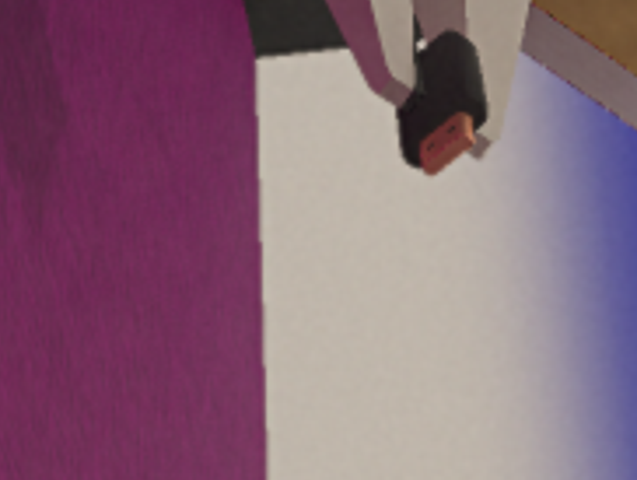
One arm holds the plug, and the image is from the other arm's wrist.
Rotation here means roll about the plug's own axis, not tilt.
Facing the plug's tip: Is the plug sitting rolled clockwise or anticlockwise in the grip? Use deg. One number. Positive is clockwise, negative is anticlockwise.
14

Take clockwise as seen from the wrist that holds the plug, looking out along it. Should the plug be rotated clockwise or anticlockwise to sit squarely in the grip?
clockwise

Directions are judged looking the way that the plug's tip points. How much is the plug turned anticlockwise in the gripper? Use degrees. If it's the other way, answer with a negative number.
14

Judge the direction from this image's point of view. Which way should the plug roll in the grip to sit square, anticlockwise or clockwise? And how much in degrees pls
anticlockwise, 14°
